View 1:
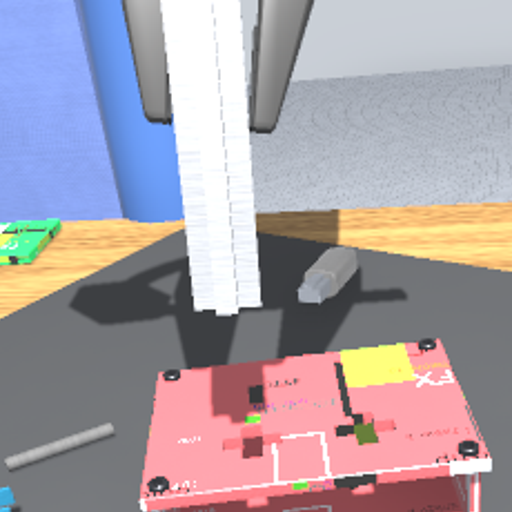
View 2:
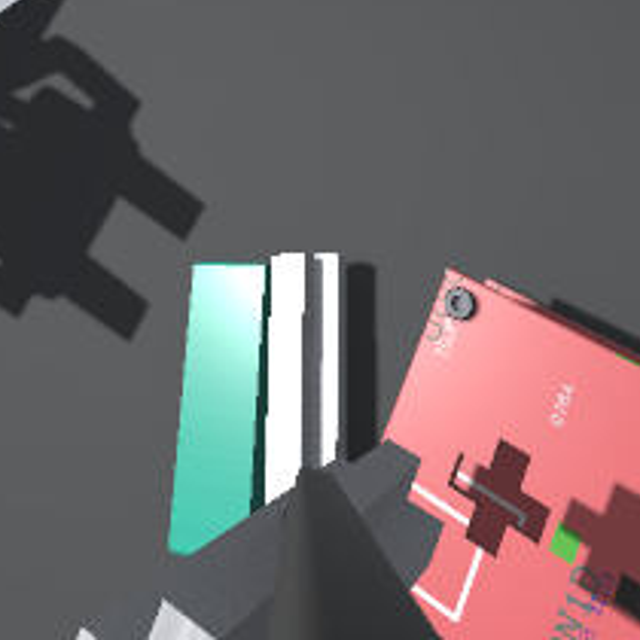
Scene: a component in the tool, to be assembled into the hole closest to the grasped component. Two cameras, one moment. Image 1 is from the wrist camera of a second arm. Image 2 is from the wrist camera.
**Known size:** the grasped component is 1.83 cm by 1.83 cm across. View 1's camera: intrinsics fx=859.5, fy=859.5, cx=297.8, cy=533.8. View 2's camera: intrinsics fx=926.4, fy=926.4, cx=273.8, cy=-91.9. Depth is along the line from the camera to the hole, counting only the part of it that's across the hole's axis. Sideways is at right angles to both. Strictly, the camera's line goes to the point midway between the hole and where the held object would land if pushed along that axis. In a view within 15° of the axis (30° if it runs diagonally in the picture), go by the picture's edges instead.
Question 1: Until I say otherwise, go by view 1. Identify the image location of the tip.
(228, 305)
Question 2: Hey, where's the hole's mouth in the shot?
(252, 441)
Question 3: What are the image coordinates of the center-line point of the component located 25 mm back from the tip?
(219, 210)
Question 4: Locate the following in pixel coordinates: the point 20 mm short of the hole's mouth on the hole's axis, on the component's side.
(243, 385)
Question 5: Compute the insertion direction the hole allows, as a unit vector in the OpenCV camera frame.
[0.10, 0.78, 0.62]
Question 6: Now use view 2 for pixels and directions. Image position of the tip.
(383, 507)
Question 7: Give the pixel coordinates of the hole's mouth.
(497, 496)
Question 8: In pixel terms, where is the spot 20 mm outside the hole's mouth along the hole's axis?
(466, 508)
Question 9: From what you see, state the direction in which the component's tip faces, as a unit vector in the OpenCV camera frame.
[0.38, 0.31, 0.87]
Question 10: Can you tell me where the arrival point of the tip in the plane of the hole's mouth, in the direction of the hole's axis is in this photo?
(474, 479)
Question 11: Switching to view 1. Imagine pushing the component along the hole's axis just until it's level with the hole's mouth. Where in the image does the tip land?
(251, 450)
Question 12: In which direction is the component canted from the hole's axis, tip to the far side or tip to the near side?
near side
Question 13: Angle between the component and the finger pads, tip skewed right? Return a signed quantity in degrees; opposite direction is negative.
+8
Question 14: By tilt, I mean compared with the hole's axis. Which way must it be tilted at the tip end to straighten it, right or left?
right
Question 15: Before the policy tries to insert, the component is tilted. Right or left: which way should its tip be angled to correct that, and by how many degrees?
Right, 4 degrees
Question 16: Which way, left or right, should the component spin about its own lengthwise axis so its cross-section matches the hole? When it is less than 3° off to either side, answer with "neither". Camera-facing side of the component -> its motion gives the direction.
neither
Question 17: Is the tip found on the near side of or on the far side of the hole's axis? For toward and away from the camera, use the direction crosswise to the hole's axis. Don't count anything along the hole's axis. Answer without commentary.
near side
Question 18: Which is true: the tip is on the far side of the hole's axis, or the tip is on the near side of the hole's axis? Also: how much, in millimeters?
5.1 mm to the near side
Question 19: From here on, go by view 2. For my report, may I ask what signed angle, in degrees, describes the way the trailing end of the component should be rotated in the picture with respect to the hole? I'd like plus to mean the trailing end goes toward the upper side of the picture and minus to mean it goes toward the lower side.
+8°
